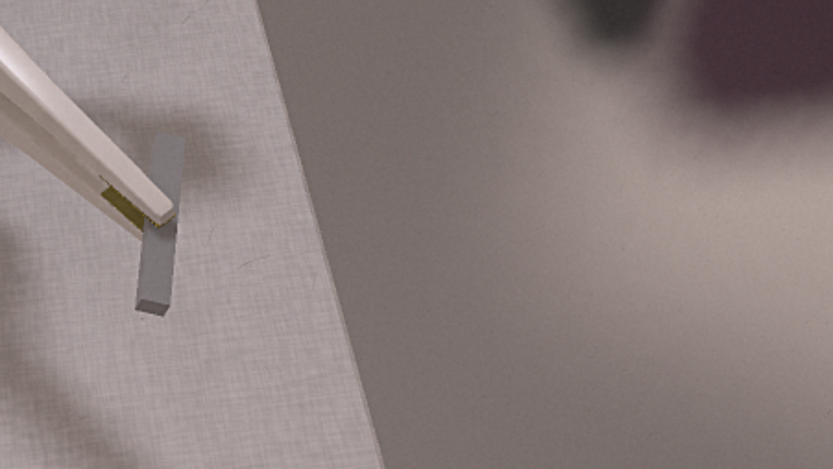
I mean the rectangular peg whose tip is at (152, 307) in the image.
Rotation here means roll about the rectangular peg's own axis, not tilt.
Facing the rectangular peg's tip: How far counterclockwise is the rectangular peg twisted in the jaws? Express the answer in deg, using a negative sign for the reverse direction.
-18
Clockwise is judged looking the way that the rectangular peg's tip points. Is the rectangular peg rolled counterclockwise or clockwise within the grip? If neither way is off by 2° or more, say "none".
Counterclockwise
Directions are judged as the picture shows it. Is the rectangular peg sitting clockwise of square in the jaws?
Yes
